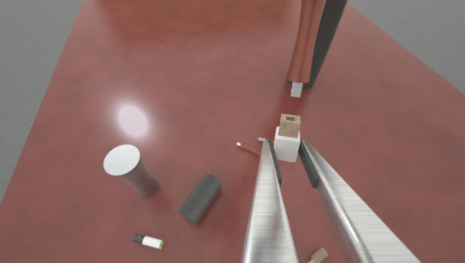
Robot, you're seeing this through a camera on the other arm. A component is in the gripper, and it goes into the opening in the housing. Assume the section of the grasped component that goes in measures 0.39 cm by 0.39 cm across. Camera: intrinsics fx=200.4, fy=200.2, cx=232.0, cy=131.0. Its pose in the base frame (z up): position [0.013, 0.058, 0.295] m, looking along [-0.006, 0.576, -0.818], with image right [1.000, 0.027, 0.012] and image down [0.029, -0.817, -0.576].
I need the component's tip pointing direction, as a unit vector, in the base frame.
[0.02, -0.36, -0.93]

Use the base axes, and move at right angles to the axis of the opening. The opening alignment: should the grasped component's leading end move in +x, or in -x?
+x

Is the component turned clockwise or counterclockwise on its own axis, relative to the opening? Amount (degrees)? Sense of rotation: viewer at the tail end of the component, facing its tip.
Hard to tell from this view: probably between 8 degrees clockwise and 43 degrees counterclockwise. A closer look or another angle would help.

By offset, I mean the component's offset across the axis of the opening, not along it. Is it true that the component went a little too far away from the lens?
No

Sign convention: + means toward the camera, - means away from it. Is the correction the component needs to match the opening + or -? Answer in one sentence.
The correction is -.

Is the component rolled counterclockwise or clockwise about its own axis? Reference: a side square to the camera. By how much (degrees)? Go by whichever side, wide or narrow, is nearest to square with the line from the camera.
Unclear from this view: probably between 34 degrees clockwise and 17 degrees counterclockwise. A closer look or another angle would help.

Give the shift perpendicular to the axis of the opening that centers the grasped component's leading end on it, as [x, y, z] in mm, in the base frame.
[3.0, 9.4, -4.3]
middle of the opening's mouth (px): (290, 118)
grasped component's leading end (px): (295, 95)
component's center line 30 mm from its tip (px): (310, 17)
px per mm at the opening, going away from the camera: 0.8
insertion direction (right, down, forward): [-0.02, 0.86, 0.50]
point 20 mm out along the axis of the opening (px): (297, 81)
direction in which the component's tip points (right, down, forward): [0.00, 0.83, 0.55]
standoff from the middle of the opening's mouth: 16.7 mm
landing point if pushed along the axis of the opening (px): (289, 128)
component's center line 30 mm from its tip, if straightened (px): (310, 16)
